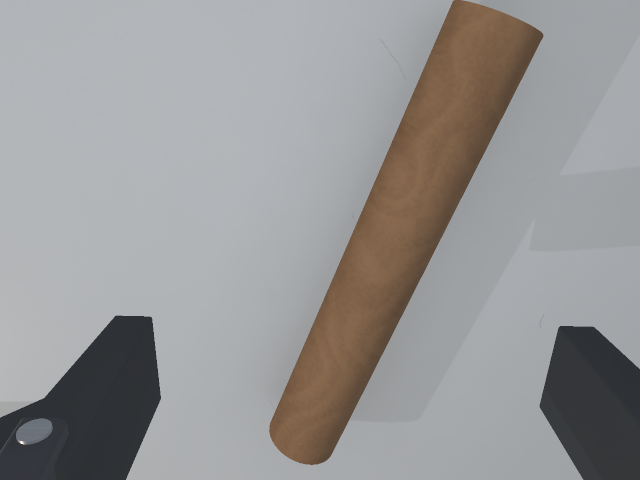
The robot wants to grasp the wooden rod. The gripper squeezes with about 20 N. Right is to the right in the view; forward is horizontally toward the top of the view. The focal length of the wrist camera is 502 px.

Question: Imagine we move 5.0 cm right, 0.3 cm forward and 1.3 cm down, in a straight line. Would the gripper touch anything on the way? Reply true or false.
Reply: false

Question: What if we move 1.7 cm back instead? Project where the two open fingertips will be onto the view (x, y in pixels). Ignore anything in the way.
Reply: (165, 420) and (536, 428)

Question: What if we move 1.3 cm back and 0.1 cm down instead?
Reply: (165, 403) and (536, 410)
